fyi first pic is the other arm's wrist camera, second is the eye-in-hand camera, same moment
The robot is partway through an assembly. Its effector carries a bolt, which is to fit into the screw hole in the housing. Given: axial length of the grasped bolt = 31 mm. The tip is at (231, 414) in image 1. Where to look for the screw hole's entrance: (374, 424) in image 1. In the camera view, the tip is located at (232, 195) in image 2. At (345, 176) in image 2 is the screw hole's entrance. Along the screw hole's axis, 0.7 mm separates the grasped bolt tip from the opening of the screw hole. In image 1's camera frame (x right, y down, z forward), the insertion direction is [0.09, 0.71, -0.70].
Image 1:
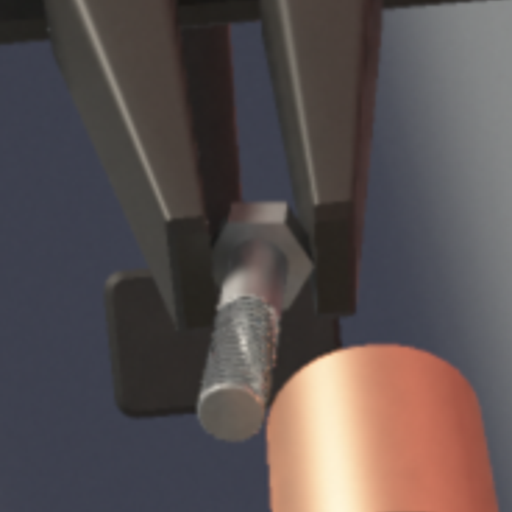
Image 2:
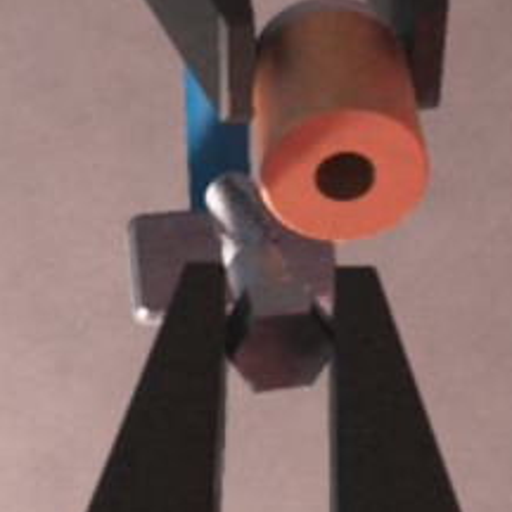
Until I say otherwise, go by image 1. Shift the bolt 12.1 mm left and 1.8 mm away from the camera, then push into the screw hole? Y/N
No. That move goes the wrong way. Swing the bolt's tail end 6 degrees left and 10 degrees towards the camera, pivoting on its tip. Shift the bolt 12.1 mm right and 1.8 mm away from the camera. Then guide it straight in.
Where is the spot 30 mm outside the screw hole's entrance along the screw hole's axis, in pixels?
(348, 215)
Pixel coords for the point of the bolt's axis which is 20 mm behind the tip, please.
(252, 299)
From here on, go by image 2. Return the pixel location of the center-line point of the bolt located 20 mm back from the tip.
(263, 289)
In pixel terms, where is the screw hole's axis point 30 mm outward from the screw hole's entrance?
(373, 369)
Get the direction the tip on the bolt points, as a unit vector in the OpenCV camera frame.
[-0.20, -0.50, 0.85]
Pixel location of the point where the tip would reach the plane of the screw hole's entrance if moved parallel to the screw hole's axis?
(232, 191)
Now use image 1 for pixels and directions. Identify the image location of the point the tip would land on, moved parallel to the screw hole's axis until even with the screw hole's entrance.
(231, 419)
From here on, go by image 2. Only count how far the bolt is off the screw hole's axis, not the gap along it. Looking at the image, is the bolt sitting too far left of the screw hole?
Yes
